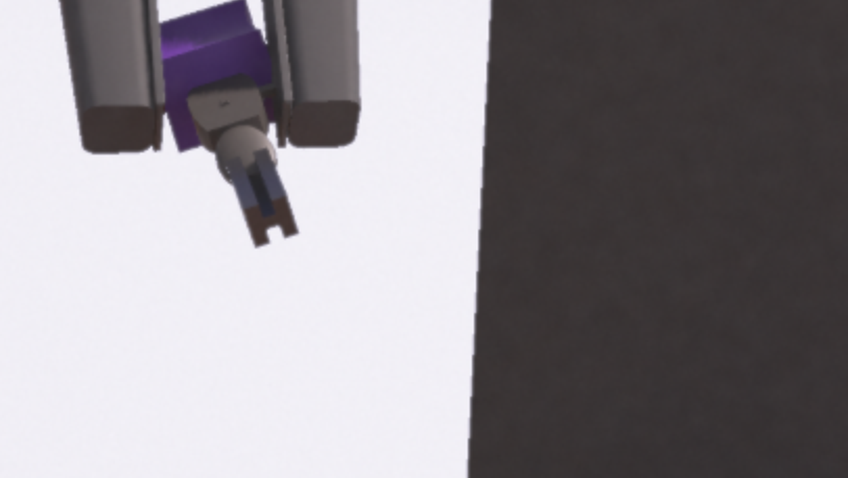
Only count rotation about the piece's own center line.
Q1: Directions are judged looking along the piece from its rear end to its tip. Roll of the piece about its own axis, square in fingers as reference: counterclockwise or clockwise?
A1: Clockwise
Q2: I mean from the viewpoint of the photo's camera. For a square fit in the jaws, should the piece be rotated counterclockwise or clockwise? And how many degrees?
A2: 17° clockwise
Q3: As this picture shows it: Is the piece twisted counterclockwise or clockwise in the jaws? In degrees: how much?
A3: 17° counterclockwise
